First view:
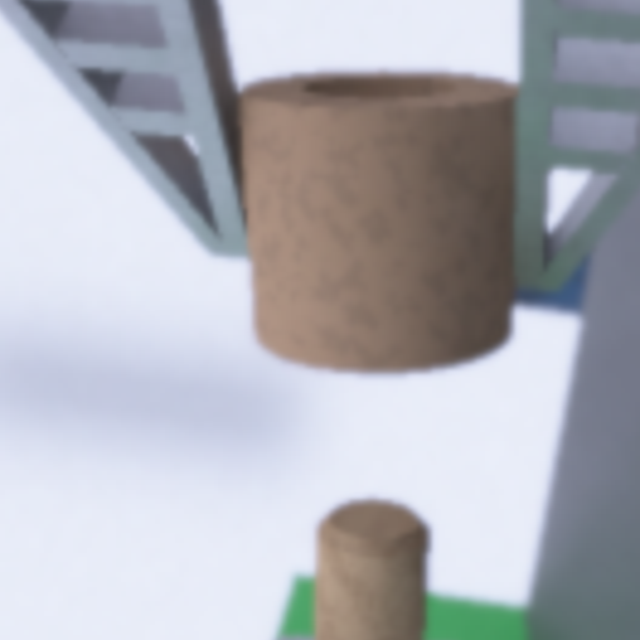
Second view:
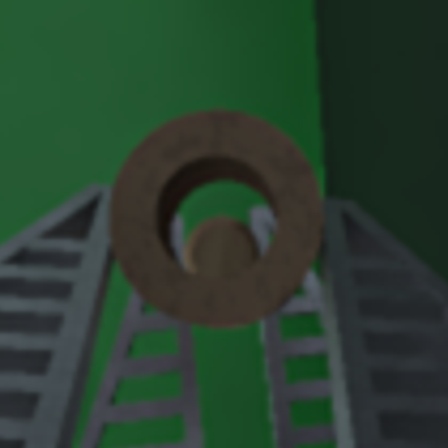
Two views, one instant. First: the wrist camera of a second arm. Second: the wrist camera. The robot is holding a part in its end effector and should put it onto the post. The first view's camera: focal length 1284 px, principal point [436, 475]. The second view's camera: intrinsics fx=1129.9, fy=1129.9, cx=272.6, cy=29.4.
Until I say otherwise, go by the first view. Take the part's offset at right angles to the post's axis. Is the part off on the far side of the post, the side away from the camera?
Yes
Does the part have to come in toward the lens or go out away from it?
in
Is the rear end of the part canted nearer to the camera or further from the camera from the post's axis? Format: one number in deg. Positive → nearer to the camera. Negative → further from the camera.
-1
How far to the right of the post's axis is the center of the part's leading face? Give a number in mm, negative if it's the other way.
0.2
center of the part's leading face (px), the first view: [384, 331]
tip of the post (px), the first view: [374, 518]
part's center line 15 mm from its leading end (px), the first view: [382, 157]
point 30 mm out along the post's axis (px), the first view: [388, 192]
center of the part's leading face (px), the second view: [224, 233]
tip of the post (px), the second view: [222, 254]
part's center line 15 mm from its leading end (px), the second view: [218, 220]
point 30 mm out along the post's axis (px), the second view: [225, 237]
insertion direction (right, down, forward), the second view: [-0.05, 0.26, 0.97]
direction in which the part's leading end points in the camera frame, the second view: [0.00, 0.26, 0.96]
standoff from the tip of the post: 17.5 mm
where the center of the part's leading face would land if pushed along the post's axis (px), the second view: [222, 243]
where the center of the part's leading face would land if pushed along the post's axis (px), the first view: [376, 510]
